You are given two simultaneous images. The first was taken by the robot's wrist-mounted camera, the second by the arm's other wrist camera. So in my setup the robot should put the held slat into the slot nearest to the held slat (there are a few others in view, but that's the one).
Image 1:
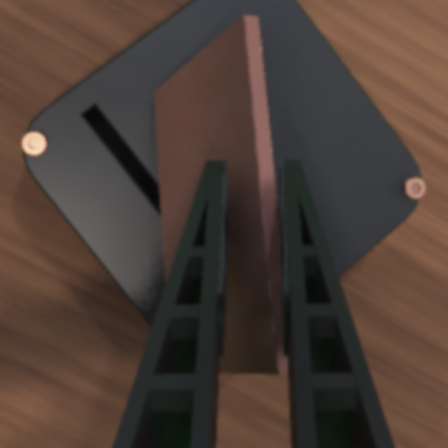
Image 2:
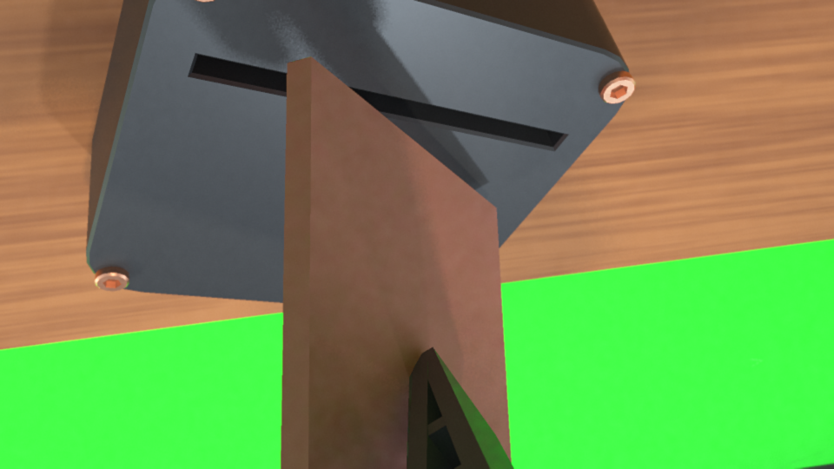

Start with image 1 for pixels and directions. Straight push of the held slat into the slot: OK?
No. Swing the held slat's back end 17 degrees to the left and 14 degrees toward the bottom of the picture, pivoting on its leading end. Turn it 37 degrees anticlockwise, as seen from its back end. Shift the held slat 1.4 mm to the right and 1.4 mm toward the top of the picture. Then guide it straight in.
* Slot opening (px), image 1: [170, 214]
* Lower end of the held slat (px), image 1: [168, 224]
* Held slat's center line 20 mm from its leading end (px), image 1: [202, 210]
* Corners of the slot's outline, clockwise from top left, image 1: [82, 114], [95, 105], [255, 310], [243, 320]
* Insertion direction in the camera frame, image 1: [-0.20, 0.07, 0.98]
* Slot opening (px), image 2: [398, 108]
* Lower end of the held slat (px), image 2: [416, 151]
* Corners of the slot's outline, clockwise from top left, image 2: [198, 56], [565, 135], [554, 149], [191, 75]
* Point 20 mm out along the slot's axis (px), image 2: [423, 204]
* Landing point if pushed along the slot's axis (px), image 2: [402, 99]
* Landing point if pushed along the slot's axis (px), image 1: [164, 219]
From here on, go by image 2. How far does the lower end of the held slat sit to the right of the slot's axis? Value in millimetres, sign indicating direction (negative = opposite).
1.0
